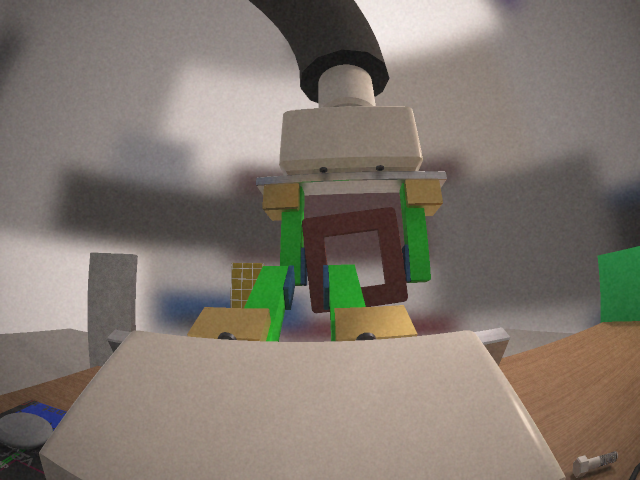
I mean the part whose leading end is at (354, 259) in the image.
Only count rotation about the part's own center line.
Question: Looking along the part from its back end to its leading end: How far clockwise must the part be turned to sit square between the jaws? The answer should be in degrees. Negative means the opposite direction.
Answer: -6
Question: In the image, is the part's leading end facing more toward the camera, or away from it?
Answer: toward
